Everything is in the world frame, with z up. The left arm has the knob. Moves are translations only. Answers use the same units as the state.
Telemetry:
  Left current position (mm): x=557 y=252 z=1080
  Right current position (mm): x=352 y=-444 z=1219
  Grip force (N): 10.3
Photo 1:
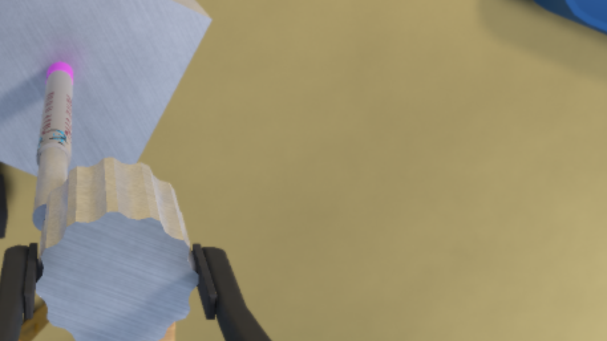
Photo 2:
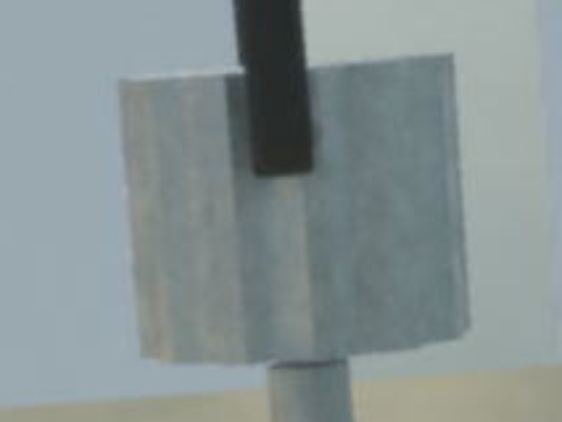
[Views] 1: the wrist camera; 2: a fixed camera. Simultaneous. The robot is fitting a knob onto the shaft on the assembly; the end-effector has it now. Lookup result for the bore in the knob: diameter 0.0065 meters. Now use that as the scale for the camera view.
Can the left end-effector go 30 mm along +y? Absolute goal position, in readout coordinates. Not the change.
x=557 y=282 z=1080
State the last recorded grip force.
10.3 N
